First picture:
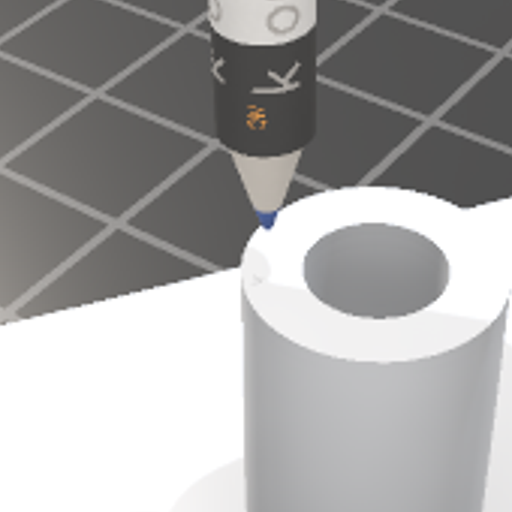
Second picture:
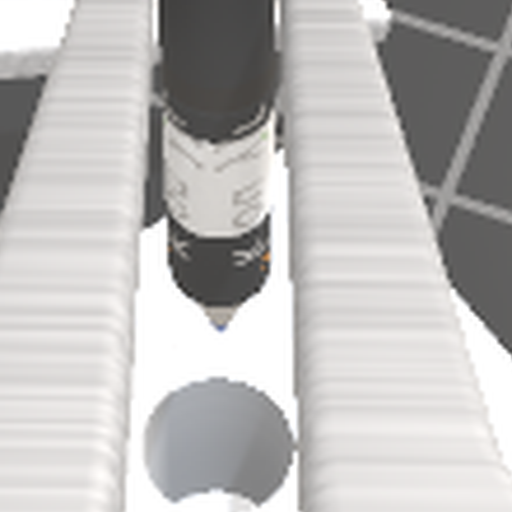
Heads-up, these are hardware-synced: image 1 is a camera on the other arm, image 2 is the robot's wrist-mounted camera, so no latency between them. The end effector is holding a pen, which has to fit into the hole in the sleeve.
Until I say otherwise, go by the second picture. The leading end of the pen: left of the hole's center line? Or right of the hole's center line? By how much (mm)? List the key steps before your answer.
Bottom at (220, 327), hole at (218, 446)
Gap along the axis ≈ 2.9 mm
Pushed straight in, it lands at (220, 343)
Its miss has a component of 0.6 px right
Scale that way ≈ 10.87 px/mm
Offset = 0.6 / 10.87 = 0.1 mm
Answer: 0.1 mm right
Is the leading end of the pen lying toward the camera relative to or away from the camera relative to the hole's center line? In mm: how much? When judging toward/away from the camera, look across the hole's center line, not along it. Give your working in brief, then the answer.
The second picture: bottom at (220, 327), hole at (218, 446)
The first picture: bottom at (267, 227), hole at (376, 269)
Let g be the gap along the axis, d the offset away from the second picture's camera, and s the offset to the right in the second picture
s ≈ 0.1 mm
In the second picture it looks 10.7 mm out along the axis: 0.44 g + 0.9 d = 10.7
In the first picture it looks 3.4 mm out along the axis: 0.76 g + 0.11 d + 0.64 s = 3.4
Solving: g = 2.9 mm, d = 10.5 mm
Answer: 10.5 mm away
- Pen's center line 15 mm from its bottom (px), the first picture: (264, 95)
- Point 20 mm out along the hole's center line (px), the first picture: (384, 91)
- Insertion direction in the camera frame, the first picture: [0.02, 0.82, 0.58]
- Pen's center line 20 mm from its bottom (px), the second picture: (219, 212)
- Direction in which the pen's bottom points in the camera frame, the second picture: [0.02, 0.62, 0.78]
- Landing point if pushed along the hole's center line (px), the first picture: (267, 251)
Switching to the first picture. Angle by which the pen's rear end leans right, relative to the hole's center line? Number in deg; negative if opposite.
-1
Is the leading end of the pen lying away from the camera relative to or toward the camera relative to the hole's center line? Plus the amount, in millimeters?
2.3 mm away
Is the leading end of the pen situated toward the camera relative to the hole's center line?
No
